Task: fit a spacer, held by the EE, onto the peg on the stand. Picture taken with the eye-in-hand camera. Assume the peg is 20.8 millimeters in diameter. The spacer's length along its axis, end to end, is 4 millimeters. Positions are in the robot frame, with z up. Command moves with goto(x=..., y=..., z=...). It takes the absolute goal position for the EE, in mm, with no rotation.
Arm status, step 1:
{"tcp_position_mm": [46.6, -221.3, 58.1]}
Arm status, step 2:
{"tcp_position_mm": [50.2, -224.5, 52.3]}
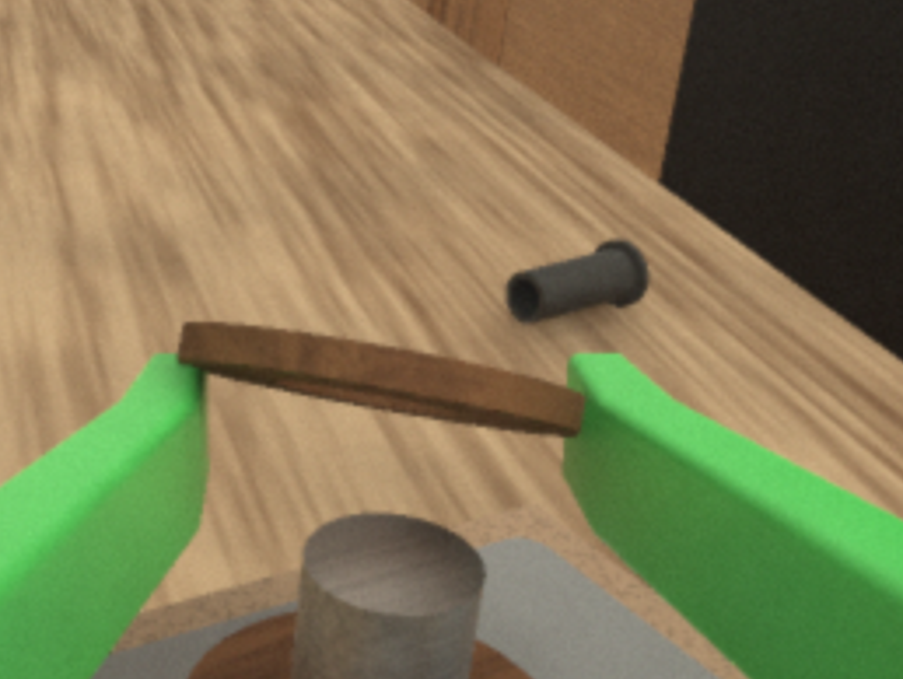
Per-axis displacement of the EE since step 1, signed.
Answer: [3.6, -3.2, -5.8]

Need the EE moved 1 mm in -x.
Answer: goto(x=49.2, y=-224.5, z=52.3)

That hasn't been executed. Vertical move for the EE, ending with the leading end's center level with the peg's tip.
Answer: goto(x=50.2, y=-224.5, z=37.3)
